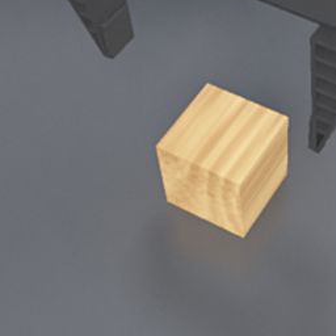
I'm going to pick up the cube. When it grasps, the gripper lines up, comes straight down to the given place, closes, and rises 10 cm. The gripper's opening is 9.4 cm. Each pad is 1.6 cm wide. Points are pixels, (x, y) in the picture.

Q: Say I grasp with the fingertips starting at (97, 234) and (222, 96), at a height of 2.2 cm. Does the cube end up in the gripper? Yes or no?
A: No
